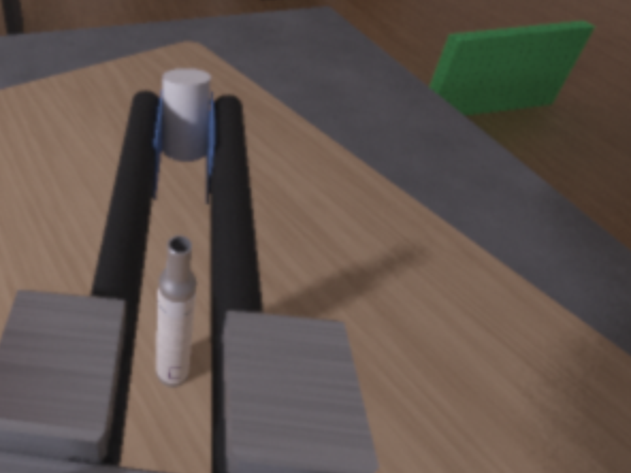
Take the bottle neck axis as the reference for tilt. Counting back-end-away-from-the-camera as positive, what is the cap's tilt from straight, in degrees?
11 degrees
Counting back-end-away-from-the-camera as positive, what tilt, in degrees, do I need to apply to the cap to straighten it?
-11 degrees
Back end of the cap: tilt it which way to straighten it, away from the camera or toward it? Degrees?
Toward the camera, 11°
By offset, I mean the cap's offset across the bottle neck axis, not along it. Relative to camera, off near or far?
Near
